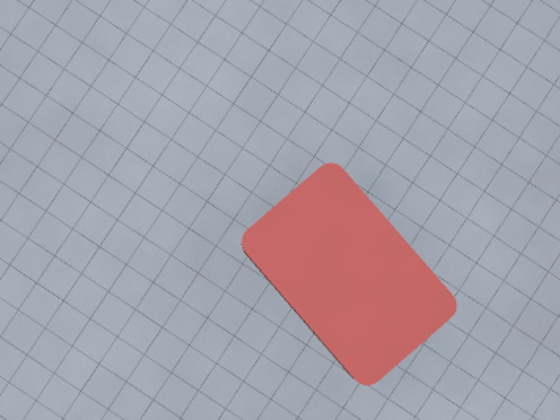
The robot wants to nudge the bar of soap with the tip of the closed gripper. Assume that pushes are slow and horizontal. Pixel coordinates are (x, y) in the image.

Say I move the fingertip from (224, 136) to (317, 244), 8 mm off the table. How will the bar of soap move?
It slides along with almost no turn.
